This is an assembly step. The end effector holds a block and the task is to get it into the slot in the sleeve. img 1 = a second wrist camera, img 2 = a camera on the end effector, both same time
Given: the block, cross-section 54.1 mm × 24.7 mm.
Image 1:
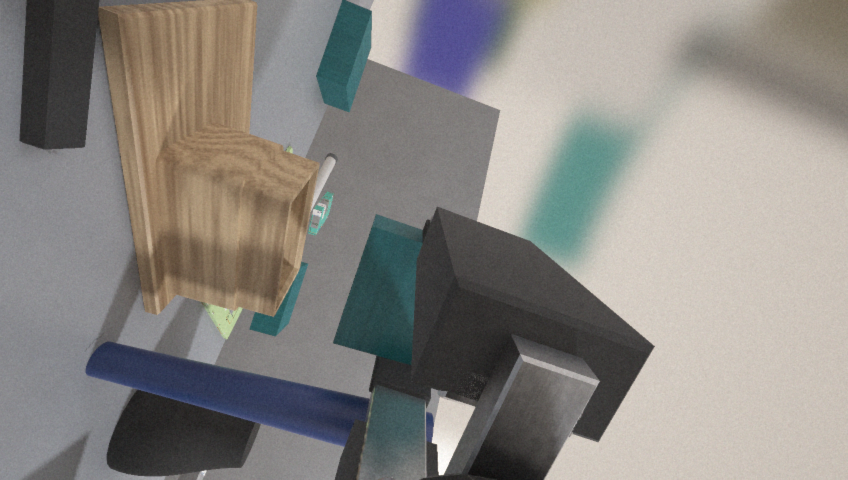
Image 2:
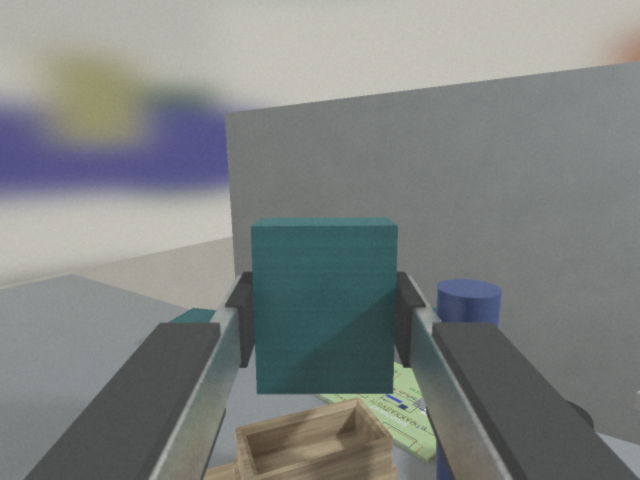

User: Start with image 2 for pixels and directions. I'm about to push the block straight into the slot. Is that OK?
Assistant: No. Turn the block 21° counterclockwise, as seen from its rear end. Shift the block 6.0 mm left and 3.5 mm away from the camera. Then slide it straight in.

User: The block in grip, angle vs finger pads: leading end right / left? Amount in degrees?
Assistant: 0°

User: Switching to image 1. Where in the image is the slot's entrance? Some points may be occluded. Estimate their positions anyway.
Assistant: [295, 241]

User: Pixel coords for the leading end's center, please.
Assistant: [355, 276]

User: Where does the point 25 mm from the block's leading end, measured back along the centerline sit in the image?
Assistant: [408, 293]

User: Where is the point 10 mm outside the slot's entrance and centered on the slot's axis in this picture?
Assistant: [318, 248]

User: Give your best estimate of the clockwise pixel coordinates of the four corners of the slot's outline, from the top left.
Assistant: [315, 174], [297, 268], [277, 305], [293, 204]

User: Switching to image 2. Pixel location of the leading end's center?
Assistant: [324, 378]

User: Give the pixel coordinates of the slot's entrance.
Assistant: [312, 433]

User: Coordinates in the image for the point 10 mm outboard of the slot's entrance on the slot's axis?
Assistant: [311, 413]

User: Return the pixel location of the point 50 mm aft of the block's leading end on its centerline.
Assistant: [324, 264]

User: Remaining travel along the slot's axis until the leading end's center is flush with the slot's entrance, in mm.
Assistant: 28.8 mm

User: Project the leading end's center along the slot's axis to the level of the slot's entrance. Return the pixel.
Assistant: [325, 438]

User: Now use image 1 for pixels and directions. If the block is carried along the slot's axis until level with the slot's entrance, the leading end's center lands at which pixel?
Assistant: [290, 256]

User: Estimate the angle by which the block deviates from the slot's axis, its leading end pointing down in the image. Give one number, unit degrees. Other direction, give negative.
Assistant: -1
